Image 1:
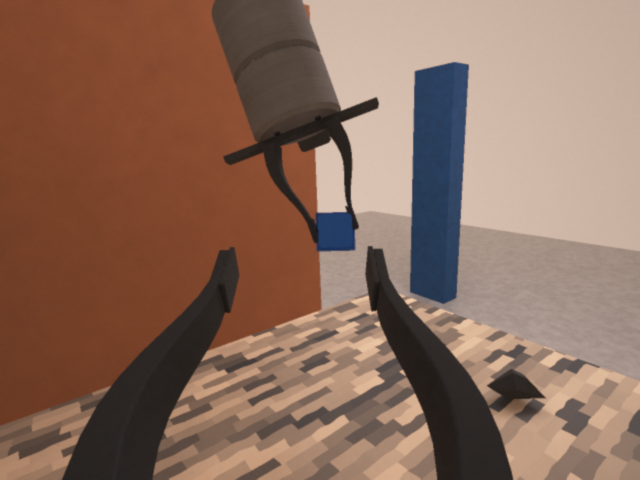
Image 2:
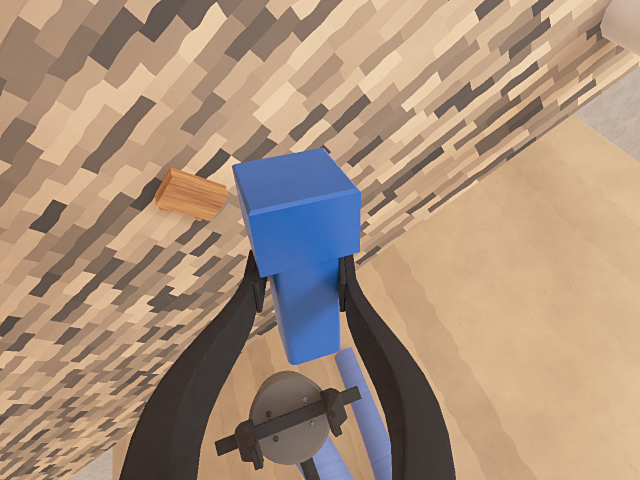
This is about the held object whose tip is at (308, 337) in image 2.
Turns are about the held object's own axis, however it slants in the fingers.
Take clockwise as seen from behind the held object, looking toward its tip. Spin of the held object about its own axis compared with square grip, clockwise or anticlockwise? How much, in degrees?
anticlockwise, 18 degrees
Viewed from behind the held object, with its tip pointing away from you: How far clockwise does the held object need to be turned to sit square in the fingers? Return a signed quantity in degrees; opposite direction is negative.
18
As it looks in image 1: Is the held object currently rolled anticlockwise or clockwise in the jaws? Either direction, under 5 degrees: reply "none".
clockwise
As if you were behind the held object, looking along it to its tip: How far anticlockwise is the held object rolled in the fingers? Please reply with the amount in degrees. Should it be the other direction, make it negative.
18
